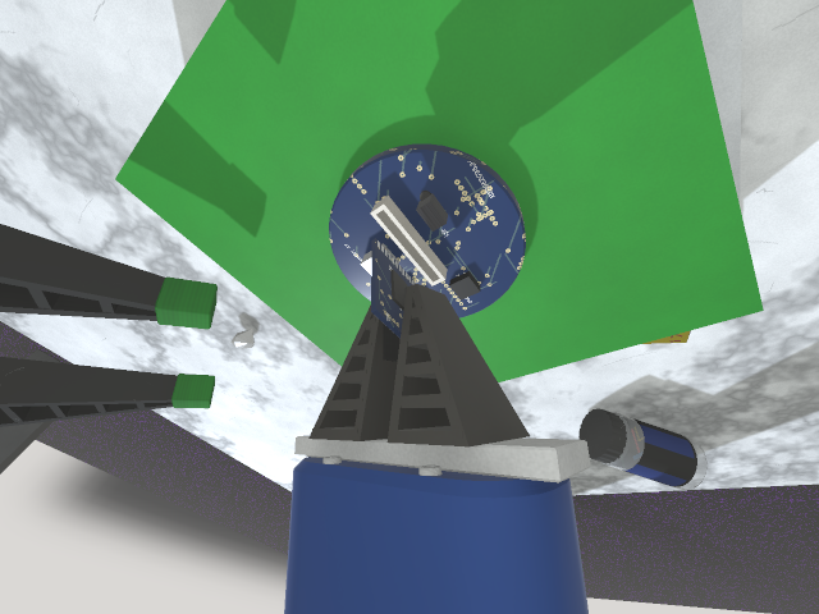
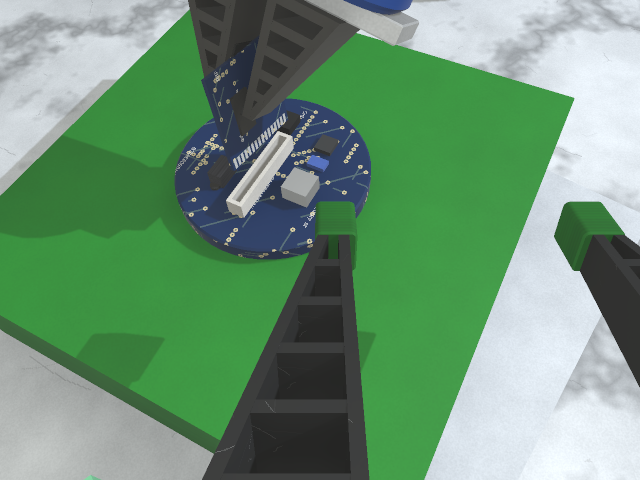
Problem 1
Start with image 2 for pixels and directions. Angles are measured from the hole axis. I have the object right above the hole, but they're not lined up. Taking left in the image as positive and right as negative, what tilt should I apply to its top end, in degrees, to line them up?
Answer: -4°

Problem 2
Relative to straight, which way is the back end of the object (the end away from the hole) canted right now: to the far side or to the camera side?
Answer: Far side

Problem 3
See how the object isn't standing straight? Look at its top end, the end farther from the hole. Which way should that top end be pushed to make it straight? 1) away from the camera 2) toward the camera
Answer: 2

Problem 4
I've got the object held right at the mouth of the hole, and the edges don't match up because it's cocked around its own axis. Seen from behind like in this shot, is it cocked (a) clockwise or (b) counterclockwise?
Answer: a

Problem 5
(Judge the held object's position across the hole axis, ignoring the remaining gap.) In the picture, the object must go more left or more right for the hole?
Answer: More left

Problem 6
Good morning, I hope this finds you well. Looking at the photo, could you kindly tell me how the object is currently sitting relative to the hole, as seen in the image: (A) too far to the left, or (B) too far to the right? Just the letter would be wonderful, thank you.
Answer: B
